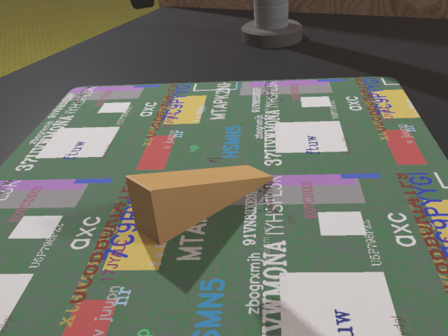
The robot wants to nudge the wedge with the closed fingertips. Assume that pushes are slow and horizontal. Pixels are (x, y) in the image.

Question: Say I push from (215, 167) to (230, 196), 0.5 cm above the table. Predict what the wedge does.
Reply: It slides, and turns clockwise by about 30° (seen from above).
